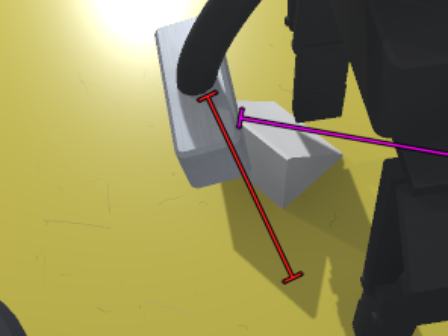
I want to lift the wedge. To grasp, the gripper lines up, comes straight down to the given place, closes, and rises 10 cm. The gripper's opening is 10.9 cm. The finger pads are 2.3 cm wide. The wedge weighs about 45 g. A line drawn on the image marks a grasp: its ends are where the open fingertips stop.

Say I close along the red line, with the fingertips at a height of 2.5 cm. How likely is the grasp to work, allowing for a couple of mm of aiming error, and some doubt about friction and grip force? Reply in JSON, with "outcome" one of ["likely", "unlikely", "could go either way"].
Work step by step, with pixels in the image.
Open fingertips: (207, 96) and (292, 277)
Way in: clear.
The fingers overlap it by 1.8 cm from their tips.
They meet a corner or a slope.
That's too steep for friction to hold.
Answer: {"outcome": "unlikely"}
